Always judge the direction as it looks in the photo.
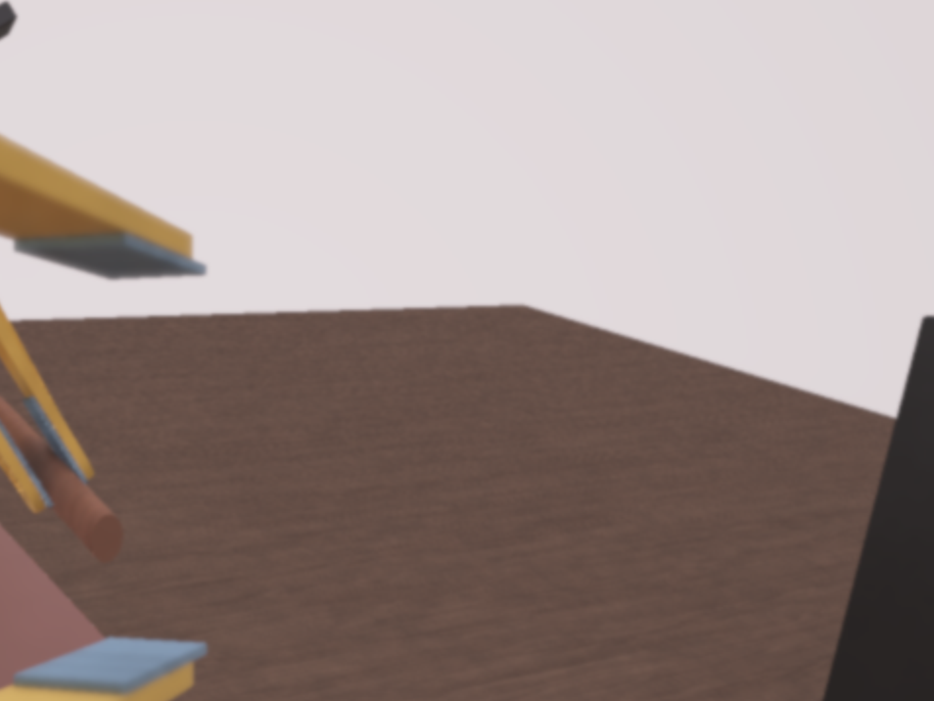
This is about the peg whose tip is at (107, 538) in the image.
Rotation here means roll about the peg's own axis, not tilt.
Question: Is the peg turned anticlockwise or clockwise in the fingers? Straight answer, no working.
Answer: Clockwise
